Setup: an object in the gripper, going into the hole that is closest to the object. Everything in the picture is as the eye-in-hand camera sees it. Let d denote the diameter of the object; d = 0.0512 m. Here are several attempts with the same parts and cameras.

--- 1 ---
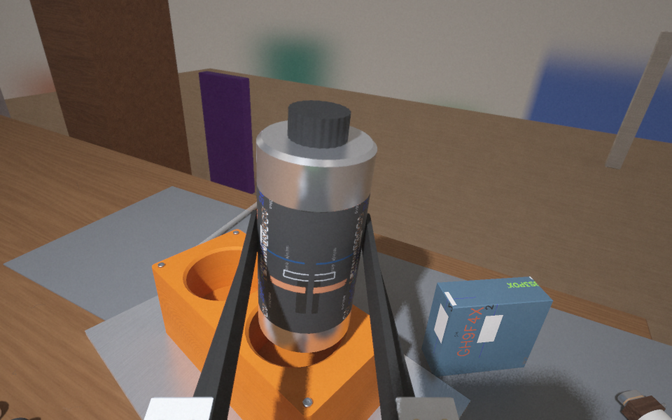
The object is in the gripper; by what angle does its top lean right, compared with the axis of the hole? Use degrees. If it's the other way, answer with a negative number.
2.0

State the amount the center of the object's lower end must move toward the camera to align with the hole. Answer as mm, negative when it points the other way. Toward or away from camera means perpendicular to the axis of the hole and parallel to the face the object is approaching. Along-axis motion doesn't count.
-5.2
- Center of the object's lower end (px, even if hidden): (304, 317)
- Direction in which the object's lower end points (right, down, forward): [-0.09, 0.86, 0.51]
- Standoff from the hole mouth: 11.4 mm

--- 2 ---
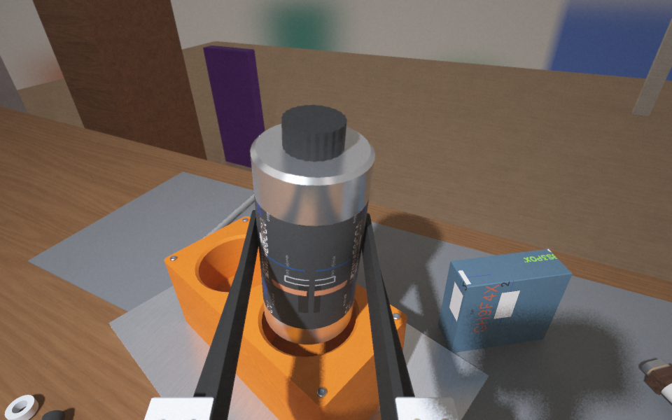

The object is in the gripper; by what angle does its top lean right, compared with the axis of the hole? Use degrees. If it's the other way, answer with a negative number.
4.1

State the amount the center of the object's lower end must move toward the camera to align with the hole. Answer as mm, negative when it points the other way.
0.2
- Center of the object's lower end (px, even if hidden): (308, 306)
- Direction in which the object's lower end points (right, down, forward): [-0.06, 0.78, 0.62]
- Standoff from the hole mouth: 4.9 mm
